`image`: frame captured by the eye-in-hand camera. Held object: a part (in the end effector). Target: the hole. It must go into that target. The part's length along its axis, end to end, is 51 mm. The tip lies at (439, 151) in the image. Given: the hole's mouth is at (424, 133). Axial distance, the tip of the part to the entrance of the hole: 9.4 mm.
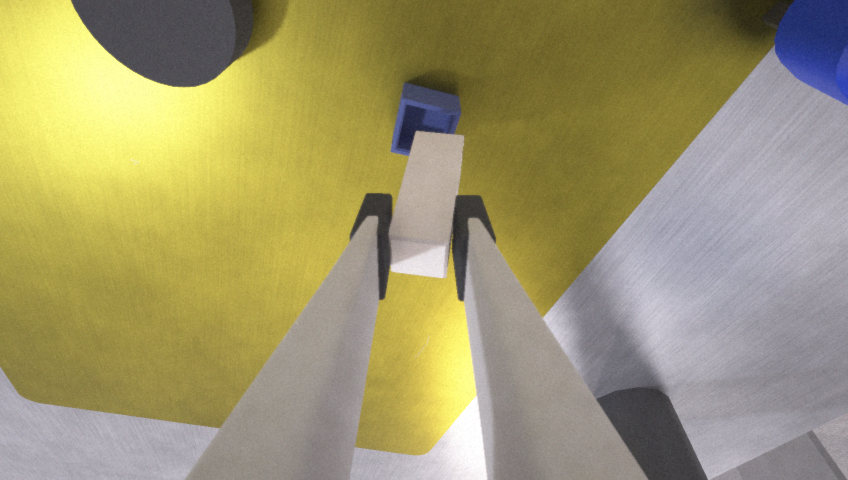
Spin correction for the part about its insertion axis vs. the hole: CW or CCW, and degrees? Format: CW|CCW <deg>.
CW 13

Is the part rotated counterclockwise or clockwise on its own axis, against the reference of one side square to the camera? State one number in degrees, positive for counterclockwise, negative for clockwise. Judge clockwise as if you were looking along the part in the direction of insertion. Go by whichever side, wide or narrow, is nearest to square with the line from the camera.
7

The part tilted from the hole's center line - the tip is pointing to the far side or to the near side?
Near side

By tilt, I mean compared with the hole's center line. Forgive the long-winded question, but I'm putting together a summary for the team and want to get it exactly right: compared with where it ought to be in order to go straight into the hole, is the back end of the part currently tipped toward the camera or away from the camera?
Away

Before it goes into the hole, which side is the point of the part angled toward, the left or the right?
It's angled toward the right.

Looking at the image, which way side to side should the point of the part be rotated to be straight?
Left

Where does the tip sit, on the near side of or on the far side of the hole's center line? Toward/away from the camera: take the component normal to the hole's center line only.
Far side

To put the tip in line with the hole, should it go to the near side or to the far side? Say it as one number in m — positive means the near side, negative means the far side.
0.0029

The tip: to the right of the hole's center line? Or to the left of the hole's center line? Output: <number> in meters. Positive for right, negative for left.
0.0055
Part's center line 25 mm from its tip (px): (430, 197)
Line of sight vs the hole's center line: 26°
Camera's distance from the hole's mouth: 16.1 cm
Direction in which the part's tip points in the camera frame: [0.15, -0.76, 0.64]
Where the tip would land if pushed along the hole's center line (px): (438, 139)
